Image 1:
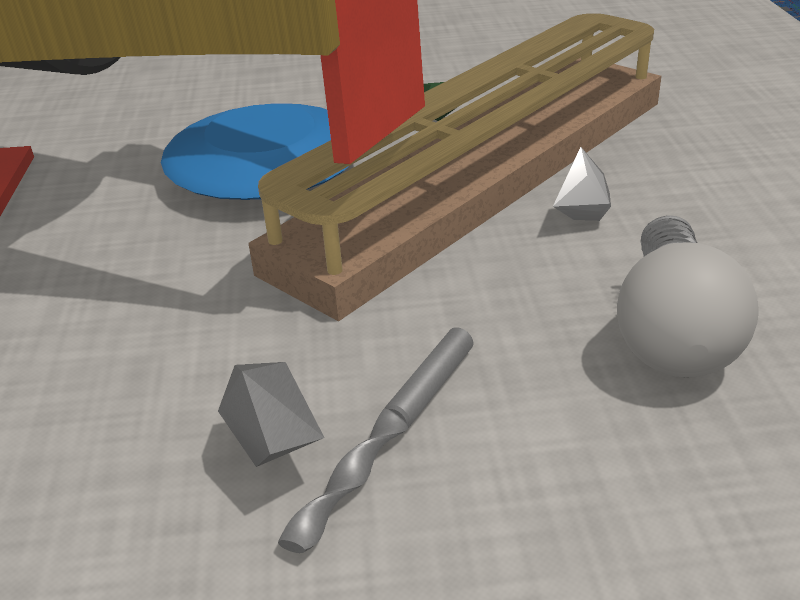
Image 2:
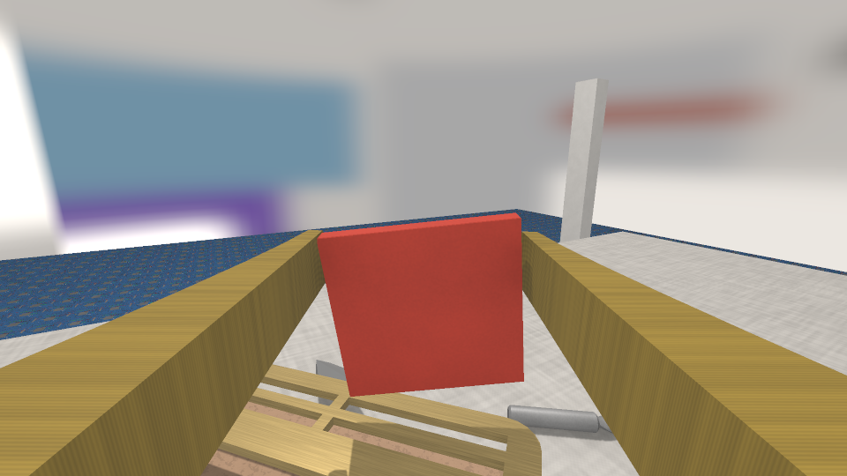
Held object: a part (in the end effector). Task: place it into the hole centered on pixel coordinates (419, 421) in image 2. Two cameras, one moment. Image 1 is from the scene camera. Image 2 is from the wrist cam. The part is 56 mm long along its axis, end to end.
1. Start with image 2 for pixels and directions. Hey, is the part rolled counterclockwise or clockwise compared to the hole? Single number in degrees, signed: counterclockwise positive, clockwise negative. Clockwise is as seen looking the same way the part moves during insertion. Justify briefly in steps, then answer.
Across its bottom, its midline runs from (351, 391) to (521, 376)
Matched to the hole, that would run from (360, 372) to (524, 396)
So it's rolled about 18° counterclockwise
=> 18
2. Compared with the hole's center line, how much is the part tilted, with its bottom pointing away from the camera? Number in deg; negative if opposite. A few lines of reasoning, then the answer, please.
If it were straight, the part would be seen about 54° from end-on
It's seen about 49° from end-on
Its back end leans 54 - 49 = 5° toward the camera, so its bottom points away from the camera
=> 5
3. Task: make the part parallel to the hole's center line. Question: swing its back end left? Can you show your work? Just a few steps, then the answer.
Bottom at (436, 383)
50 mm back along its center line: (420, 246)
If it were straight, that would be at (438, 240)
The difference has a component of 18.1 px left
At about 3.34 px/mm, that's 18.1 / 3.34 = 5.4 mm
Its back end leans asin(5.4 / 50) = 6° that way, so its bottom points right
=> No
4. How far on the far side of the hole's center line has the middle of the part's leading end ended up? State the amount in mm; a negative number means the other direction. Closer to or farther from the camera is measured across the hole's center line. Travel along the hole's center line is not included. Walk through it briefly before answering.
Image 2: bottom at (436, 383), hole at (419, 421)
Image 1: bottom at (382, 132), hole at (388, 163)
Let g be the gap along the axis, d the offset away from image 2's camera, and s the offset to the right in image 2
s ≈ 5.5 mm
In image 2 it looks 11.4 mm out along the axis: 0.76 g + 0.65 d - 0.02 s = 11.4
In image 1 it looks 9.9 mm out along the axis: 0.89 g - 0.21 d - 0.41 s = 9.9
Solving: g = 14.0 mm, d = 1.4 mm
=> 1.4
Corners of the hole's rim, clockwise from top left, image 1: (319, 195), (437, 129), (451, 134), (333, 201)
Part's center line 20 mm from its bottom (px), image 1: (376, 71)
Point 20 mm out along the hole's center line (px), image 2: (419, 370)
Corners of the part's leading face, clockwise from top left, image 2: (353, 385), (519, 370), (524, 381), (350, 397)
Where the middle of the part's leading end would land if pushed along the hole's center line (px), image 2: (435, 419)
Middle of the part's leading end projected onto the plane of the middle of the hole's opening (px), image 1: (385, 171)
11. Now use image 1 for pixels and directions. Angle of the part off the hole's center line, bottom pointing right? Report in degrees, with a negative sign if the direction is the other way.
2
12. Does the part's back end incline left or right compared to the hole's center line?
Left
